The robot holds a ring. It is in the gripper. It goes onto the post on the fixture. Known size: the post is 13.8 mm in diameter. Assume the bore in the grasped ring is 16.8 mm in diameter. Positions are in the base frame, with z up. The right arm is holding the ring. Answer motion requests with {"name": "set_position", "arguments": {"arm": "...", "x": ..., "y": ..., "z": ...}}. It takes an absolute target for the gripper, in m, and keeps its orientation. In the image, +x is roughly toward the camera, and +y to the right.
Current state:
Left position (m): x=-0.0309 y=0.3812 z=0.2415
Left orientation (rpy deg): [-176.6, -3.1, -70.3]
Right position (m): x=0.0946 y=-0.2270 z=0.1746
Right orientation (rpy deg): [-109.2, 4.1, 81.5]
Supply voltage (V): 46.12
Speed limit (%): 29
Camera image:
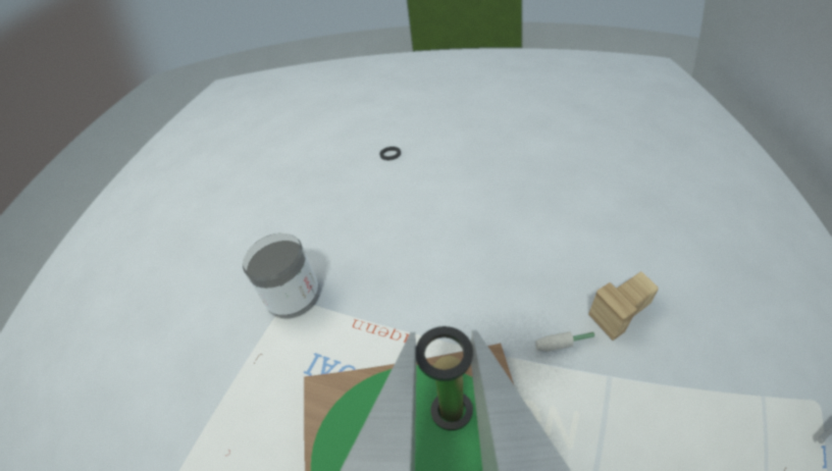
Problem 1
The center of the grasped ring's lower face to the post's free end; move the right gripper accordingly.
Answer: {"name": "set_position", "arguments": {"arm": "right", "x": 0.0931, "y": -0.2257, "z": 0.1581}}
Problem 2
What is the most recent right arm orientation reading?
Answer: [-109.2, 4.1, 81.5]
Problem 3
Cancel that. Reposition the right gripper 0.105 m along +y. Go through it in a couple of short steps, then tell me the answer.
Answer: Now at x=0.0946 y=-0.2270 z=0.1746
Move by x=0.0000 y=0.1050 z=0.0000
x: 0.0946 + 0.0000 = 0.0946
y: -0.2270 + 0.1050 = -0.1220
z: 0.1746 + 0.0000 = 0.1746
Answer: {"name": "set_position", "arguments": {"arm": "right", "x": 0.0946, "y": -0.1220, "z": 0.1746}}
